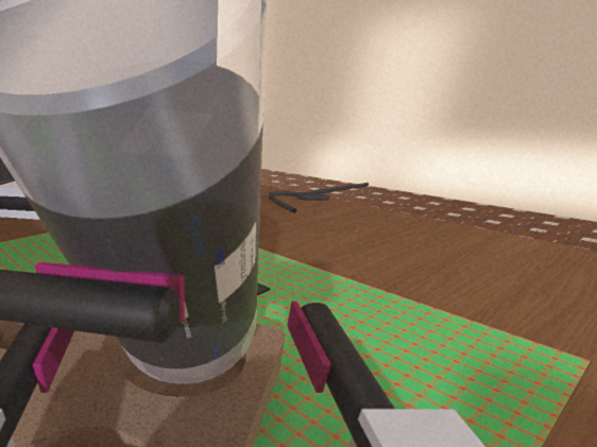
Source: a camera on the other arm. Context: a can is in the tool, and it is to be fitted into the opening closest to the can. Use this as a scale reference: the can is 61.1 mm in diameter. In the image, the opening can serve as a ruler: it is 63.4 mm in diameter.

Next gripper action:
Tilt the can's top 8.0 degrees right and 28.1 degrees away from the camera, pivoting on its lower end. Shift the can 2.9 mm left and 7.3 mm away from the camera. Then guide it straight in.

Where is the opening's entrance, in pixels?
(181, 353)

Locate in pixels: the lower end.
(187, 322)

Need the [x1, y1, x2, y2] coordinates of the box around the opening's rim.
[118, 321, 245, 396]

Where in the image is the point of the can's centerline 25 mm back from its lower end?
(178, 289)

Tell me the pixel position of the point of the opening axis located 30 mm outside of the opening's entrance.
(180, 300)

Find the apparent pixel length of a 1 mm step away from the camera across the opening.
1.2

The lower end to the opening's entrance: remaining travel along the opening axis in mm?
22.7 mm

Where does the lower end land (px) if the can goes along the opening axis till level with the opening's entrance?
(187, 362)
